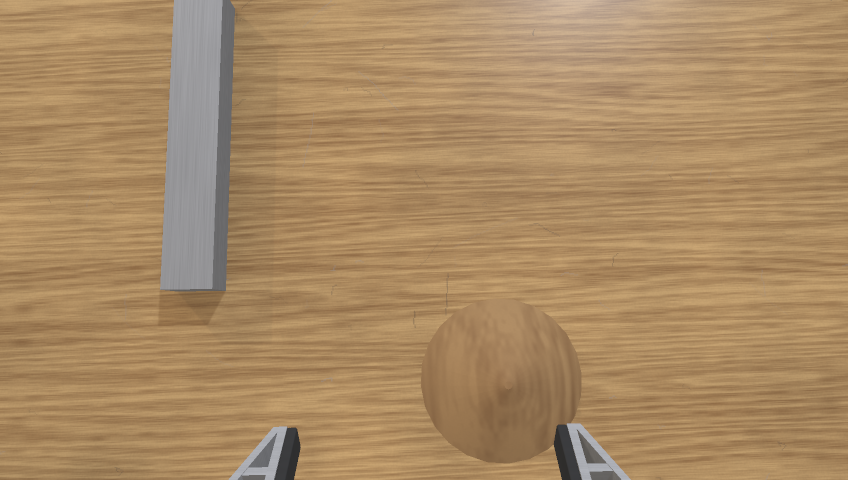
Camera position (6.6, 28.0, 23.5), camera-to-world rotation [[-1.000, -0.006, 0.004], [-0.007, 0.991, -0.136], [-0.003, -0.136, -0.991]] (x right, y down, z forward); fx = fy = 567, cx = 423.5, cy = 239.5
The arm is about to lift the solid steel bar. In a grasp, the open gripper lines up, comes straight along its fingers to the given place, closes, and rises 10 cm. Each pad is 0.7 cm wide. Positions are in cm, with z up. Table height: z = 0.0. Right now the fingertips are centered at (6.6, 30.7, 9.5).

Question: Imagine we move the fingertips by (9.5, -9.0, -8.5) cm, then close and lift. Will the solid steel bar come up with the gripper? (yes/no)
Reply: yes

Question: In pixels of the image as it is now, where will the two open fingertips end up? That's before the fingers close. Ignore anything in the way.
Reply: (121, 164) and (270, 162)

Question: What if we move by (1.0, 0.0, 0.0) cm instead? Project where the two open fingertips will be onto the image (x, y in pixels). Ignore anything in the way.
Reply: (259, 436) and (514, 433)

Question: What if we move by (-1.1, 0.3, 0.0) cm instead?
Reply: (346, 449) and (602, 446)

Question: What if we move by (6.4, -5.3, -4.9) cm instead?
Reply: (148, 241) and (328, 239)

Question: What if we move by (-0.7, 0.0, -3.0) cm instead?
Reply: (347, 415) and (557, 413)
